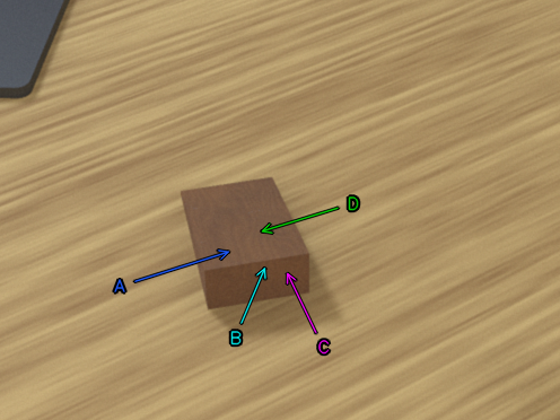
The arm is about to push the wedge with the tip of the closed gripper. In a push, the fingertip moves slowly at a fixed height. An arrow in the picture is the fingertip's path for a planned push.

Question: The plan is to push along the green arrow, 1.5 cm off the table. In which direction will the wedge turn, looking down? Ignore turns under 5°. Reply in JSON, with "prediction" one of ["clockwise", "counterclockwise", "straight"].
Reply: {"prediction": "straight"}
